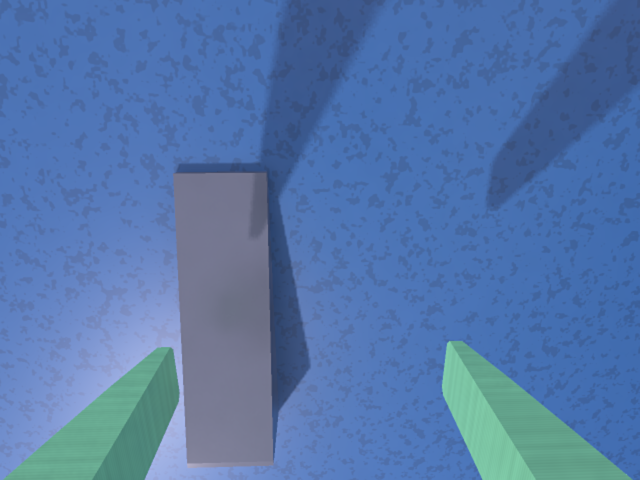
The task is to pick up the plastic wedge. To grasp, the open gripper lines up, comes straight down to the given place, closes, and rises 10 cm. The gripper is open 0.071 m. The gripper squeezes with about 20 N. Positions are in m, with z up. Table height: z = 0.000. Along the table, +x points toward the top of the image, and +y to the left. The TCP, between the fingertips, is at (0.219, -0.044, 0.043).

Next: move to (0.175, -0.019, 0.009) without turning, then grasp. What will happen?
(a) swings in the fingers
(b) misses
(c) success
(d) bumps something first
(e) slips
c

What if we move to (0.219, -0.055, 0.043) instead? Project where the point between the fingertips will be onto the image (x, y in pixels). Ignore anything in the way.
(352, 367)

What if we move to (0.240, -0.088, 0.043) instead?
(484, 293)
